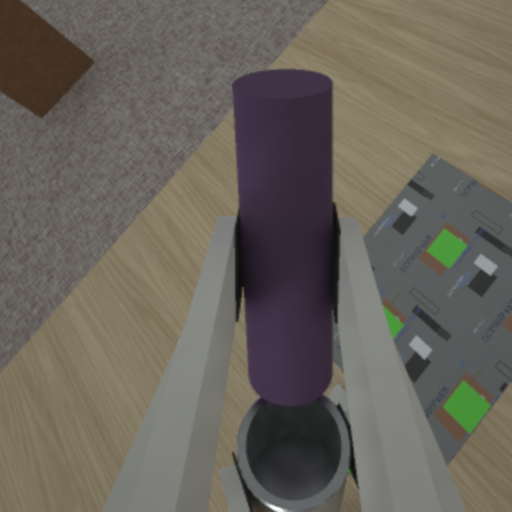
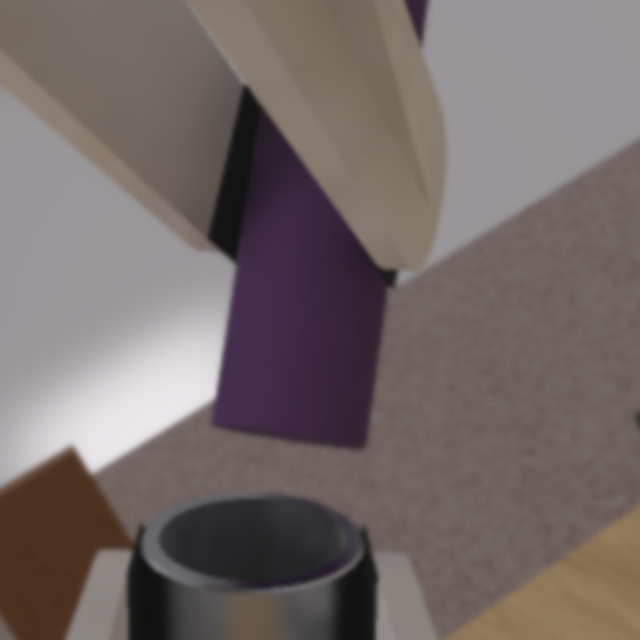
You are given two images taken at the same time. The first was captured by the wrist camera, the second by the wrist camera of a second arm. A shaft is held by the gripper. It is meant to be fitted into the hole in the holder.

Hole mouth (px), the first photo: (293, 443)
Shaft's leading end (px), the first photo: (290, 371)
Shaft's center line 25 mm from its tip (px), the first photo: (288, 288)
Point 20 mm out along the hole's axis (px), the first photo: (293, 414)
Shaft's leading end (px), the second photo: (288, 437)
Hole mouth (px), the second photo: (252, 536)
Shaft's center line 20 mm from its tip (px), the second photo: (309, 294)
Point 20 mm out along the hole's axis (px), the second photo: (253, 385)
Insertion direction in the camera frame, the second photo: [0.00, 0.96, 0.26]
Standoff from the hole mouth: 8 mm
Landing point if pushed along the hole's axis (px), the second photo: (287, 495)
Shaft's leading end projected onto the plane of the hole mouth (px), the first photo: (290, 384)

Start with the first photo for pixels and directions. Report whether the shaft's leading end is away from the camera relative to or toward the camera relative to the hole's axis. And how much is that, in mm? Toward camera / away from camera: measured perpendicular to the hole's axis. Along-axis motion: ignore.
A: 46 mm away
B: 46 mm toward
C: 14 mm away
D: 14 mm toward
C

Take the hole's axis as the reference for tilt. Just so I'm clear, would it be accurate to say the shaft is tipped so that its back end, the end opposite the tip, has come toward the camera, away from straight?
No

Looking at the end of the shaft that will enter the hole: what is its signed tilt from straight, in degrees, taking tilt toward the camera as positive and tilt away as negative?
25°

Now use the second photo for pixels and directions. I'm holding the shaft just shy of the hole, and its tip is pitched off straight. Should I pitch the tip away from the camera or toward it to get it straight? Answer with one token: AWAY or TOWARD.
AWAY

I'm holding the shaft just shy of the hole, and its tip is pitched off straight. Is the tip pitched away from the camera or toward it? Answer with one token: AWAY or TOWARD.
TOWARD
